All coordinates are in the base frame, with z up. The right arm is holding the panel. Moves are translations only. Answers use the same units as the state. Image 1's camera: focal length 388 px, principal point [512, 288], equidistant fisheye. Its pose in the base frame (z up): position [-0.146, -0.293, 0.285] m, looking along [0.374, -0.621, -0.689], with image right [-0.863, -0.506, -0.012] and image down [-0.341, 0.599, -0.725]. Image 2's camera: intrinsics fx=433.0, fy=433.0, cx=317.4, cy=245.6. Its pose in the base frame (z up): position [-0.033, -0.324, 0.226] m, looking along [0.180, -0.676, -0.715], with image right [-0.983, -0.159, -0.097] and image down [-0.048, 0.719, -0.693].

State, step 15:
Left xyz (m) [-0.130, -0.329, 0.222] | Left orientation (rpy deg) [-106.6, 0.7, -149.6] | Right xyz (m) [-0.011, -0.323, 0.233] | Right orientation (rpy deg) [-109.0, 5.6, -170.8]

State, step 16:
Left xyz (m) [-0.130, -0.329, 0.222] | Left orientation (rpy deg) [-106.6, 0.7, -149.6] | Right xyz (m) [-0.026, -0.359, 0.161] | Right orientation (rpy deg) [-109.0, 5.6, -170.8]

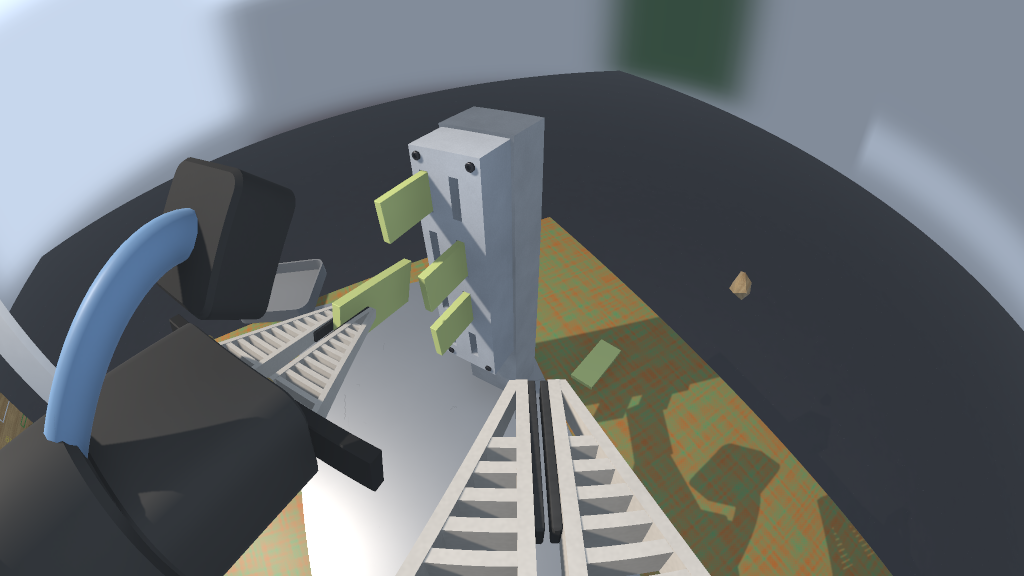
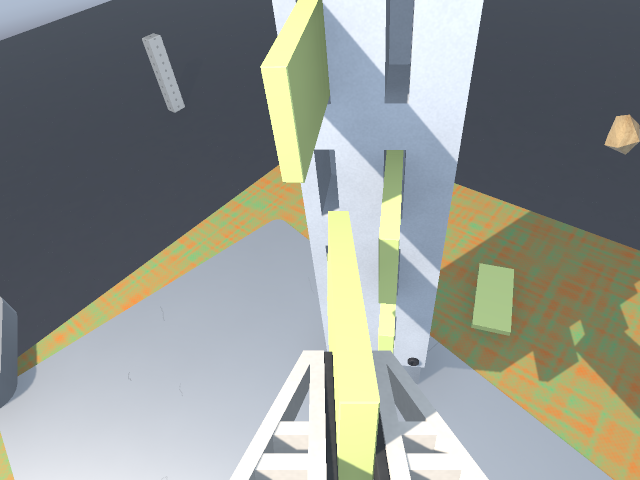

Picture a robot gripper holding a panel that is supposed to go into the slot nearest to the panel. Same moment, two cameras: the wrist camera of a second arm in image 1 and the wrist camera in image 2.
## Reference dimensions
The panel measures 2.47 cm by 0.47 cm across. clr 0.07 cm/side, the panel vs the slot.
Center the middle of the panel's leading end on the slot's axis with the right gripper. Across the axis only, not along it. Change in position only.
[0.008, 0.000, -0.005]
